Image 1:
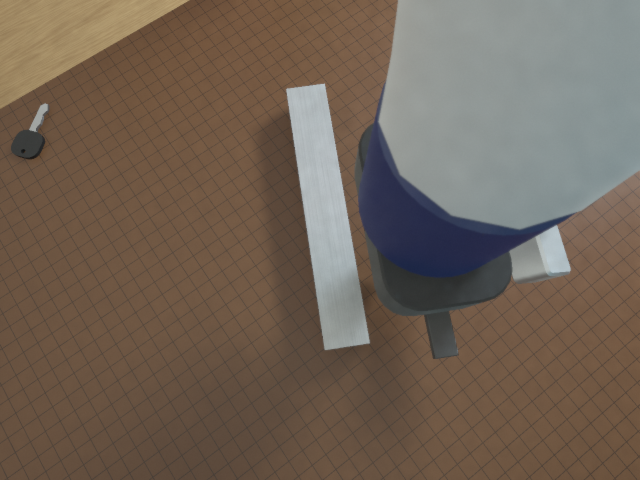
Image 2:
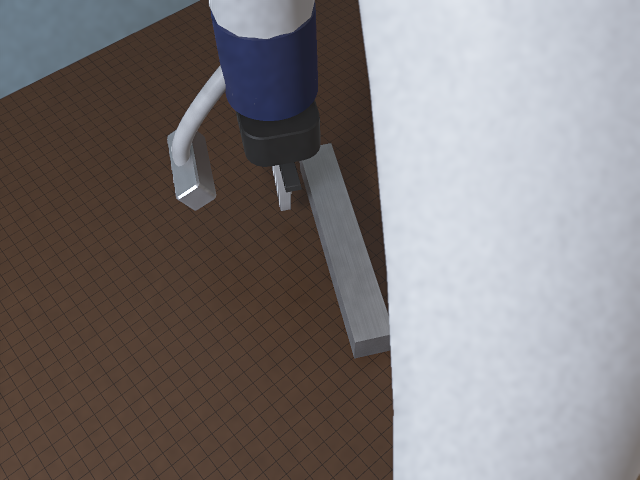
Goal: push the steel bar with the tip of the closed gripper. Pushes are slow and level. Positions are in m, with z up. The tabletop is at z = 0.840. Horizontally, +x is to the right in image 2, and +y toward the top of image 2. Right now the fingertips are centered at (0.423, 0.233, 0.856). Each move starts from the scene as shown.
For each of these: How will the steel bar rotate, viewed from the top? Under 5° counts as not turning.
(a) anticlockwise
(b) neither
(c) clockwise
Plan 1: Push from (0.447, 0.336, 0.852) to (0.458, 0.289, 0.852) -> b
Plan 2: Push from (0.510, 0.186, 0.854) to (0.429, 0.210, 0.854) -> b
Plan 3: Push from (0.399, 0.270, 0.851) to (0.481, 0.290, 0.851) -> c
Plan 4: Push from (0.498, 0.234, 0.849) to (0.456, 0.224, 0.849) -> a
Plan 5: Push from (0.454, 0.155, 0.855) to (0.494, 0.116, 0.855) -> a
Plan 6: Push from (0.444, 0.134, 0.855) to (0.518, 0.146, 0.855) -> a
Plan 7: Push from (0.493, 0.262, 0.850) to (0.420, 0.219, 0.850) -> a
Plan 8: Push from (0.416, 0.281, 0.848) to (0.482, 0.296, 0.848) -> c
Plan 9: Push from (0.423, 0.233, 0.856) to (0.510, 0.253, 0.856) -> c
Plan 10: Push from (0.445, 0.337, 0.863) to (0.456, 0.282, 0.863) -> b
